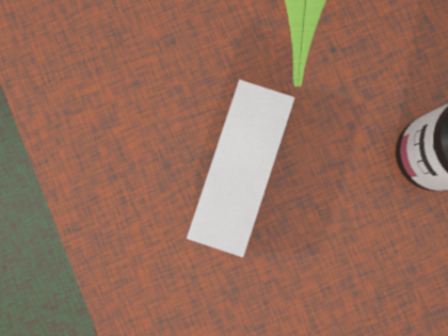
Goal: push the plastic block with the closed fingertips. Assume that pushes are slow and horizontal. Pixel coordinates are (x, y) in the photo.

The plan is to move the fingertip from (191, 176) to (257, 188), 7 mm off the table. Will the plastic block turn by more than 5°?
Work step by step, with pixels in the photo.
In the photo, it goes mostly right.
The center of mass is at (240, 169).
The push's line passes below the center of mass.
Pushing right, below the center of mass, turns it counterclockwise.
Answer: Yes.
